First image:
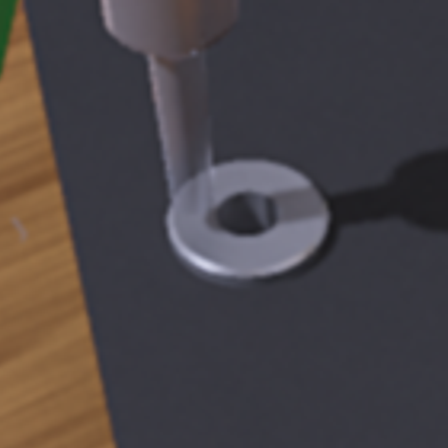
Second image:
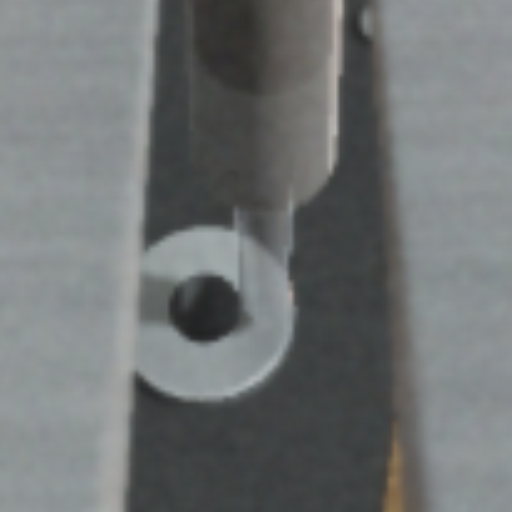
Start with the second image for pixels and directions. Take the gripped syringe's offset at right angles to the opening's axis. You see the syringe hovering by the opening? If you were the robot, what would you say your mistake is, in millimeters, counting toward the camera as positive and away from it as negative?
+1 mm

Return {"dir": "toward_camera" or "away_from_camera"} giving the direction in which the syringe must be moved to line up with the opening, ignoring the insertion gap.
{"dir": "away_from_camera"}

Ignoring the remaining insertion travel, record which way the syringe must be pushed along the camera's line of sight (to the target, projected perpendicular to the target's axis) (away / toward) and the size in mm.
Away, 1 mm

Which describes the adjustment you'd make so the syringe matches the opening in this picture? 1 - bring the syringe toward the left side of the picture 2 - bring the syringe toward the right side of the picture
1

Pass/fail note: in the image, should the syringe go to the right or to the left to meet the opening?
To the left

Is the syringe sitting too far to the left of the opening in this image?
No
